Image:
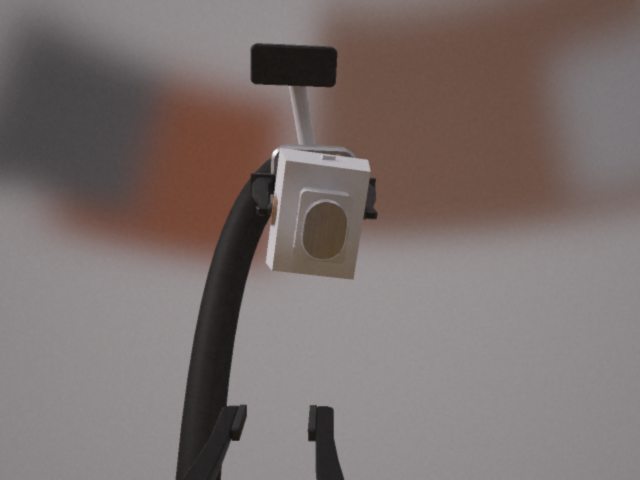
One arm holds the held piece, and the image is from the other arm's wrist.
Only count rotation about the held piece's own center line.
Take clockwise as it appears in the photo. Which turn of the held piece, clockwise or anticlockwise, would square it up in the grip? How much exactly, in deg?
Anticlockwise, 5.6°
